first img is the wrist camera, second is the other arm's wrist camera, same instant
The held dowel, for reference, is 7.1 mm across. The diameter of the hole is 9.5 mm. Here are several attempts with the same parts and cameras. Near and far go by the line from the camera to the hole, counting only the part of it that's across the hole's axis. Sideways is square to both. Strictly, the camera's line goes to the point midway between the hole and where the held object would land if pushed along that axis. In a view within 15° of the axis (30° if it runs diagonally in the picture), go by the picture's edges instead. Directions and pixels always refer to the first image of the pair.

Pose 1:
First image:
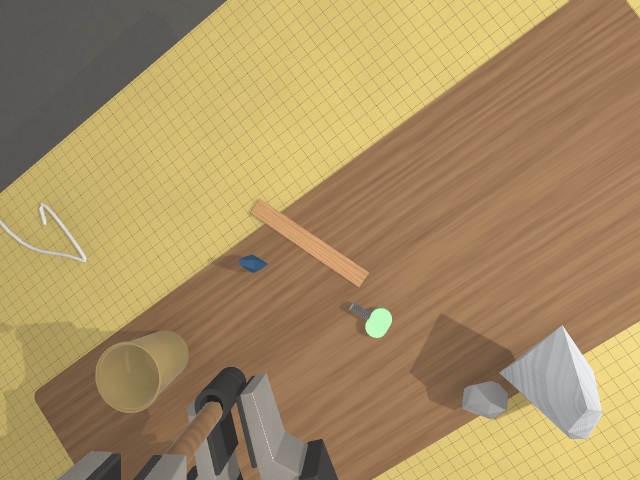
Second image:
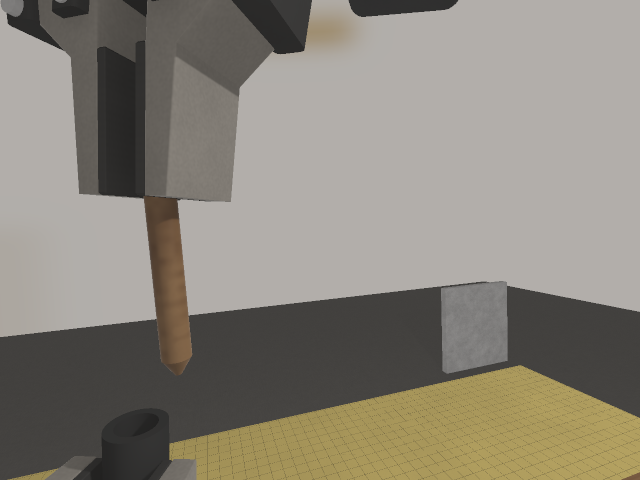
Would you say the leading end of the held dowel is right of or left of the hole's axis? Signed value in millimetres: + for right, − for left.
1.5
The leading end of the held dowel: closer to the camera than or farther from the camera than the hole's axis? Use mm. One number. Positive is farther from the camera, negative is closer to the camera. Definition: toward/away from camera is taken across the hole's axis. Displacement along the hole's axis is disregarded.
-9.1
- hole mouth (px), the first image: (211, 406)
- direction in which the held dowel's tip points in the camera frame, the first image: [0.13, -0.07, 0.99]

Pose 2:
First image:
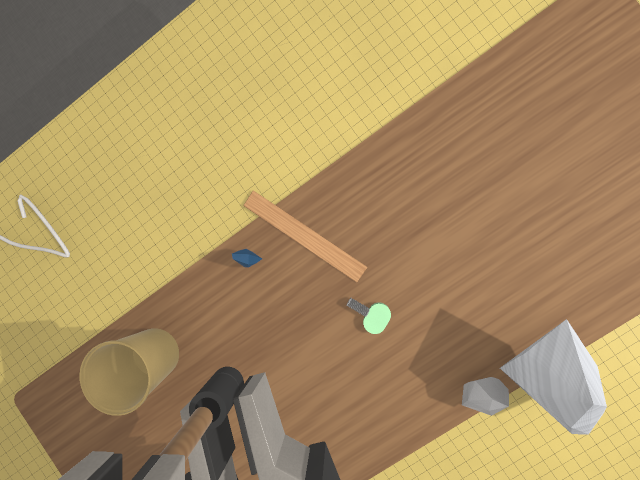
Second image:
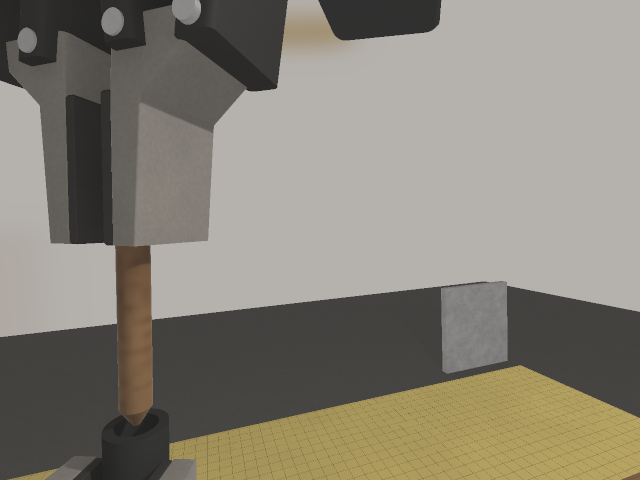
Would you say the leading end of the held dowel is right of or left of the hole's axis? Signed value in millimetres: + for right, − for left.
0.0
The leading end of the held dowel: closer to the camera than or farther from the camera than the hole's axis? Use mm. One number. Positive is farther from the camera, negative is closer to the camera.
0.0
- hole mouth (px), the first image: (207, 410)
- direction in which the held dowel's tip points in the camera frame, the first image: [0.05, -0.02, 1.00]
